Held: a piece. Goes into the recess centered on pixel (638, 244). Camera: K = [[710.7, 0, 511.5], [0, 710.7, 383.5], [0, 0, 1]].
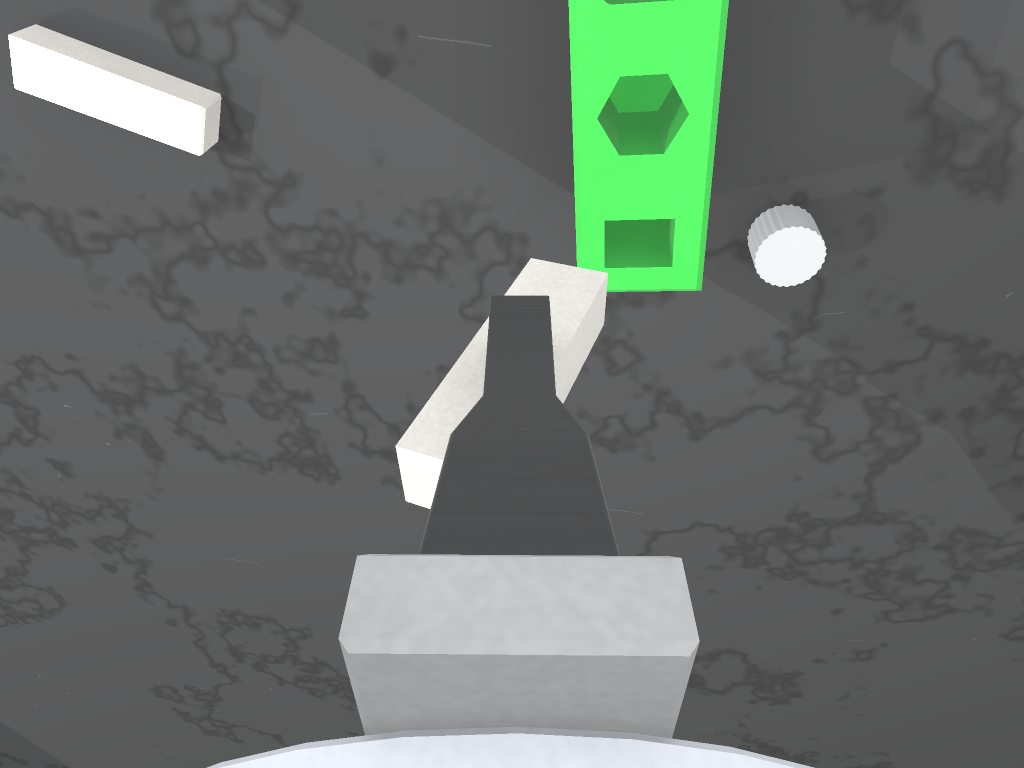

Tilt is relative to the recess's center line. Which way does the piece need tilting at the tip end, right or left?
Left
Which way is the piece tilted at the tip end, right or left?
Right
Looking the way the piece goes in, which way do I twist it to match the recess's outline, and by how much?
Counterclockwise, 4°
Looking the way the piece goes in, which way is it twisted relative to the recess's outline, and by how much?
Clockwise, 4°
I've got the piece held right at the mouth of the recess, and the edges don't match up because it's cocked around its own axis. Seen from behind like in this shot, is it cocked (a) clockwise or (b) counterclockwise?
a
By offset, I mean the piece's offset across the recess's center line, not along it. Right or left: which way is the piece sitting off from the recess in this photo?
left
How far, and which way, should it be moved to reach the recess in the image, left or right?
14.8 mm right
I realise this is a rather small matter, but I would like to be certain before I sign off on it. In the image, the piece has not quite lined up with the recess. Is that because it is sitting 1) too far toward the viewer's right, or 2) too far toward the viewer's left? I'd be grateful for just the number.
2
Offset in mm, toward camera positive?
8.1 mm
